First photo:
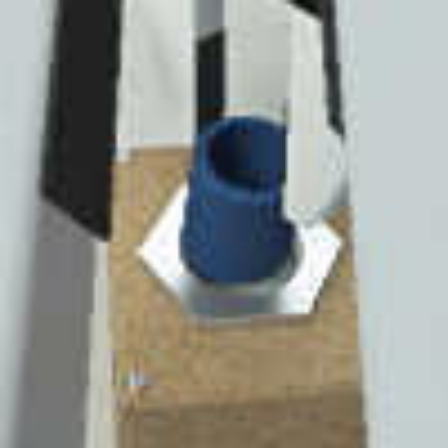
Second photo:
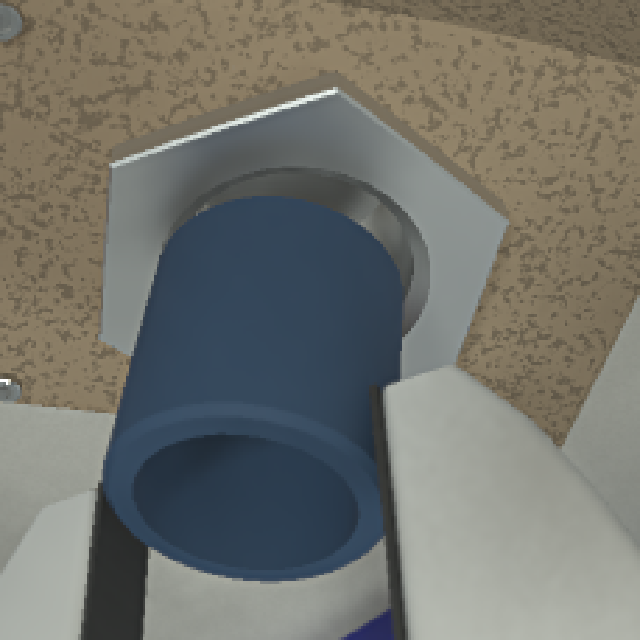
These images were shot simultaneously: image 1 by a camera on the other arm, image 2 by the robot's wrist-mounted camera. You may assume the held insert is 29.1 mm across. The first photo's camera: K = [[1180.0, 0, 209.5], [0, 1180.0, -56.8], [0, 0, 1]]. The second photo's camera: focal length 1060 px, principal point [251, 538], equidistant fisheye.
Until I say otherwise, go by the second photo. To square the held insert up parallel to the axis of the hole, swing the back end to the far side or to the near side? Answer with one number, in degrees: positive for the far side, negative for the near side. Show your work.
If it were straight, the held insert would be seen about 39° from end-on
It's seen about 43° from end-on
Its back end leans 43 - 39 = 4° to the far side, so its leading end points to the near side
Answer: -4

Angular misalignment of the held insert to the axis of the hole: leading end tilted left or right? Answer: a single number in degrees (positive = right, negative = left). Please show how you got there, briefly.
Leading end at [278, 295]
30 mm back along its center line: [245, 502]
If it were straight, that would be at [277, 492]
The difference has a component of 31.7 px left
At about 10.19 px/mm, that's 31.7 / 10.19 = 3.1 mm
Its back end leans asin(3.1 / 30) = 6° that way, so its leading end points right
Answer: 6

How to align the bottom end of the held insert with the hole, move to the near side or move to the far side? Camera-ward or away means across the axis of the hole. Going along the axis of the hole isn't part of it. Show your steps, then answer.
The second photo: leading end at [278, 295], hole at [294, 282]
The first photo: leading end at [235, 238], hole at [241, 246]
Let g be the gap along the axis, d the offset away from the second photo's camera, and s the offset to the right in the second photo
s ≈ -1.8 mm
In the second photo it looks 1.5 mm out along the axis: 0.62 g + 0.78 d + 0.01 s = 1.5
In the first photo it looks -1.5 mm across the axis (right is positive): 0.94 d - 0.33 s = -1.5
Solving: g = 5.3 mm, d = -2.2 mm
Answer: Far side
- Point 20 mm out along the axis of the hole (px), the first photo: [244, 189]
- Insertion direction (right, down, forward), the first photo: [-0.03, 0.85, 0.53]
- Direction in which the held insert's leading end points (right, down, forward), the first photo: [-0.12, 0.80, 0.59]
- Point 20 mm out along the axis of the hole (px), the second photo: [295, 397]
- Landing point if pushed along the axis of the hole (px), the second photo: [279, 267]
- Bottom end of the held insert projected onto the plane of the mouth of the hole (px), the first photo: [235, 252]
